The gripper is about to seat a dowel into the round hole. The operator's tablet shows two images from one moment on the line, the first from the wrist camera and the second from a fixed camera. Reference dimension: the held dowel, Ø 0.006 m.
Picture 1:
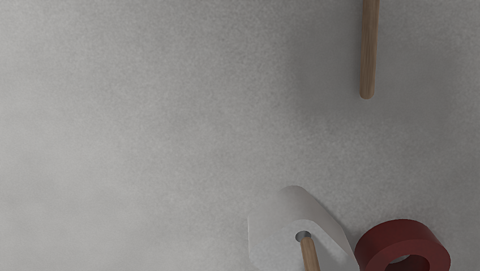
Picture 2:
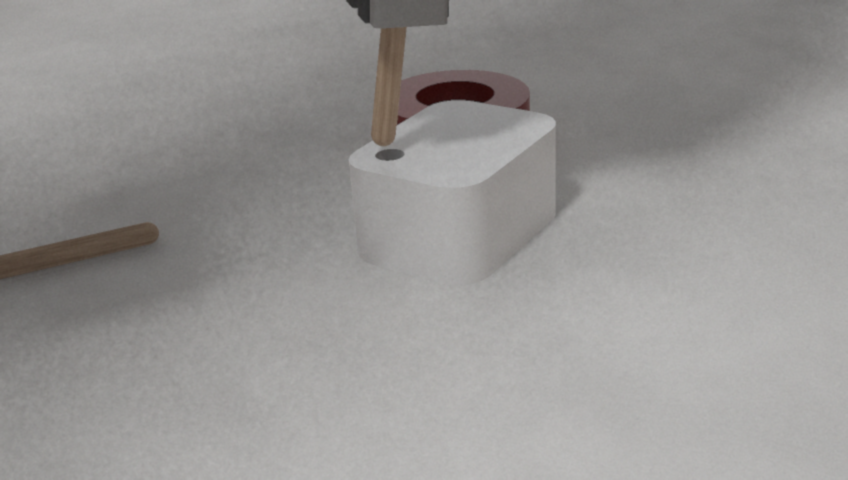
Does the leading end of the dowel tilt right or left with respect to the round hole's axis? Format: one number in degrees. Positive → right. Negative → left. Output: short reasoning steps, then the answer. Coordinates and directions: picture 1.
Leading end at (306, 238)
10 mm back along its center line: (310, 258)
If it were straight, that would be at (310, 256)
The difference has a component of 1.3 px left
At about 2.4 px/mm, that's 1.3 / 2.4 = 0.5 mm
Its rear end leans asin(0.5 / 10) = 3° that way, so its leading end points right
Answer: 3
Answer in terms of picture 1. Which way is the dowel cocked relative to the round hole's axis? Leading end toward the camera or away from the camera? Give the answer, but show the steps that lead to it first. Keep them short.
If it were straight, the dowel would be seen about 46° from end-on
It's seen about 55° from end-on
Its rear end leans 55 - 46 = 9° away from the camera, so its leading end points toward the camera
Answer: Toward
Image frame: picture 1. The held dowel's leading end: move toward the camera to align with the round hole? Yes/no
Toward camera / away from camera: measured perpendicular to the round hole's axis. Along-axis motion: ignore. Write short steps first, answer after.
Picture 1: leading end at (306, 238), round hole at (303, 236)
Picture 2: leading end at (382, 145), round hole at (389, 154)
Let g be the gap along the axis, d the offset away from picture 1's camera, and s the offset to the right in picture 1
s ≈ 1.0 mm
In picture 1 it looks 0.8 mm out along the axis: 0.72 g + 0.7 d = 0.8
In picture 2 it looks -1.7 mm across the axis (right is positive): 0.88 d - 0.48 s = -1.7
Solving: g = 2.5 mm, d = -1.4 mm
Answer: No
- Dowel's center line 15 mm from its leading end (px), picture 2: (387, 86)
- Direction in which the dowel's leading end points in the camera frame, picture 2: [-0.11, 0.90, 0.43]
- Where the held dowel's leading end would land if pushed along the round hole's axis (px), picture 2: (383, 154)
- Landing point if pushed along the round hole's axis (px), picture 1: (304, 234)
